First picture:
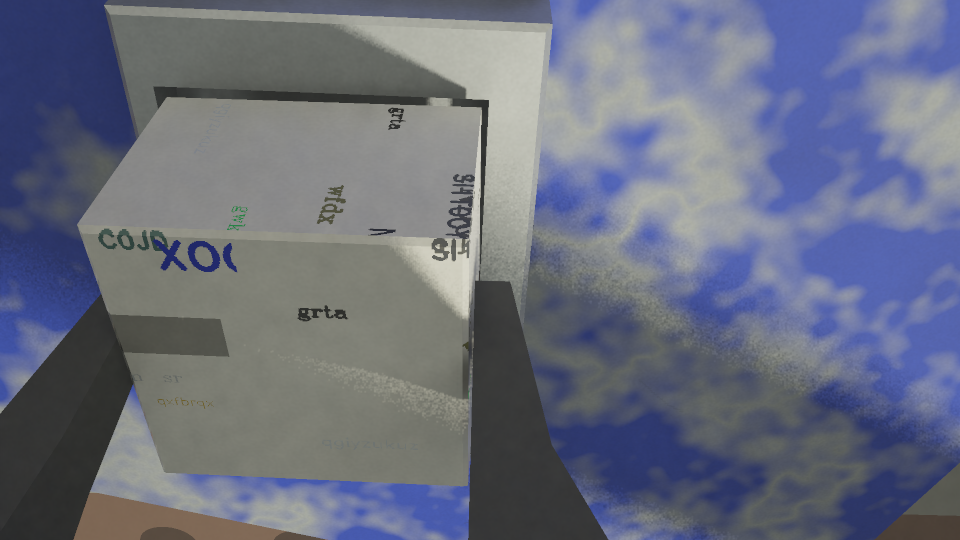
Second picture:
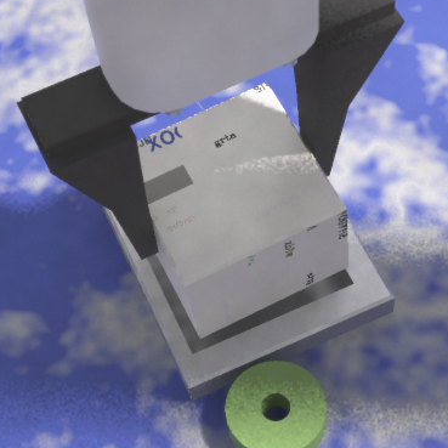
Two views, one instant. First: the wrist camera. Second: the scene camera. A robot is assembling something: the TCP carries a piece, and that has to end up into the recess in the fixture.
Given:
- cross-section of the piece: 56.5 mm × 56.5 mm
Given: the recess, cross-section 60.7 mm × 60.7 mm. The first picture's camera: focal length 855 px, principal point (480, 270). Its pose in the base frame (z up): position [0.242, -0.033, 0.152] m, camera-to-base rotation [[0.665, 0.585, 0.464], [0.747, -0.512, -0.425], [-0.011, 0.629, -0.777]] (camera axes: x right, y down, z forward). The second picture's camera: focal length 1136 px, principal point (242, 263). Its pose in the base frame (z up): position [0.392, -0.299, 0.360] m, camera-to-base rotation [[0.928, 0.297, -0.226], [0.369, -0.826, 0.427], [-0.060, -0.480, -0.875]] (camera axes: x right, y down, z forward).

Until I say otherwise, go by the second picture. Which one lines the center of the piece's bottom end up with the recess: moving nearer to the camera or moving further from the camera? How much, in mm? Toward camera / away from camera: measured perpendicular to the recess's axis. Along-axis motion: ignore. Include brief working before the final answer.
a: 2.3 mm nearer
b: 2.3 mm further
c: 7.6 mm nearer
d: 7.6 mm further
The second picture: leading end at (239, 240), recess at (237, 248)
The first picture: leading end at (338, 227), recess at (333, 228)
Let g be the gap along the axis, d the offset away from the second picture's camera, and s the offset to the right in the second picture
s ≈ 0.9 mm
In the second picture it looks 3.0 mm out along the axis: 0.49 g + 0.87 d = 3.0
In the first picture it looks -0.5 mm out along the axis: 0.61 g - 0.79 d + 0.04 s = -0.5
Solving: g = 2.1 mm, d = 2.3 mm
Answer: a
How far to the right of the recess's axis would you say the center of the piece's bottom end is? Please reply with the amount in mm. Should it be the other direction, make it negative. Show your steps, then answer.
Leading end at (239, 240), recess at (237, 248)
Gap along the axis ≈ 2.1 mm
Pushed straight in, it lands at (239, 243)
Its miss has a component of 2.6 px to the right
Scale that way ≈ 2.84 px/mm
Offset = 2.6 / 2.84 = 0.9 mm
Answer: 0.9
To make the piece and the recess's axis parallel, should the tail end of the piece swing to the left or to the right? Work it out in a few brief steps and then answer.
Leading end at (239, 240)
30 mm back along its center line: (230, 195)
If it were straight, that would be at (233, 194)
The difference has a component of 3.1 px to the left
At about 3.05 px/mm, that's 3.1 / 3.05 = 1.0 mm
Its tail end leans asin(1.0 / 30) = 2° that way, so its leading end points to the right
Answer: Right
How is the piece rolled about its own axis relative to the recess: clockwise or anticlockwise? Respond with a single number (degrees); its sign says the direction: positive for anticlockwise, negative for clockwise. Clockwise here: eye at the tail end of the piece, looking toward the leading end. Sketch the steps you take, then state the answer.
Across its leading end, its midline runs from (168, 273) to (308, 207)
Matched to the recess, that would run from (167, 271) to (309, 208)
So it's rolled about 2° anticlockwise
Answer: 2
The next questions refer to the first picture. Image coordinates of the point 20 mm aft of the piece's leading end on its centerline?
(319, 292)
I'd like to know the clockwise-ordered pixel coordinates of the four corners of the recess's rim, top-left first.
(153, 86), (489, 99), (476, 341), (207, 332)
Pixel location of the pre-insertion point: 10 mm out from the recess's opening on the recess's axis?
(325, 258)
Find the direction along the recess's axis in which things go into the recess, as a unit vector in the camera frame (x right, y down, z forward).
[0.01, -0.63, 0.78]
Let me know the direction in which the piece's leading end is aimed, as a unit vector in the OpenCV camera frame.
[0.05, -0.63, 0.78]
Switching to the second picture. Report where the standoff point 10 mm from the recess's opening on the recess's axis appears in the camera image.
(235, 234)
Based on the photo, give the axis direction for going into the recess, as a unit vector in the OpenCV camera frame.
[0.06, 0.48, 0.88]
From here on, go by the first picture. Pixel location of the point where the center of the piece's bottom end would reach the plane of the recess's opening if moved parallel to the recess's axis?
(340, 221)
